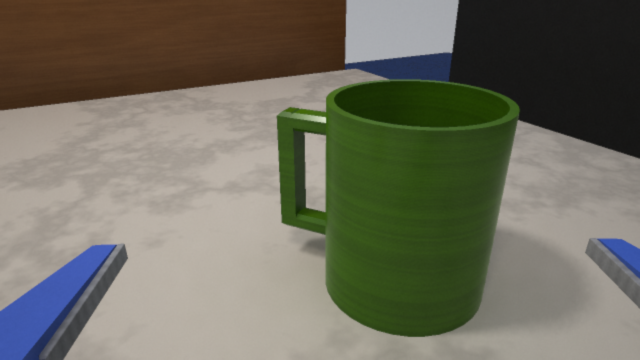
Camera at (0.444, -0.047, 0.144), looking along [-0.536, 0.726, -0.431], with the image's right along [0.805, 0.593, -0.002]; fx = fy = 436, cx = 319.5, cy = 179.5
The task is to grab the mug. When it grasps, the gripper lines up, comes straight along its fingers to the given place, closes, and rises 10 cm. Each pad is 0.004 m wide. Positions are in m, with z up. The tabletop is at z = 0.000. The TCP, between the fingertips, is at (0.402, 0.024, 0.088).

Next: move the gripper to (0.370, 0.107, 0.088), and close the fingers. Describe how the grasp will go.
It's held firmly, and lifts cleanly.
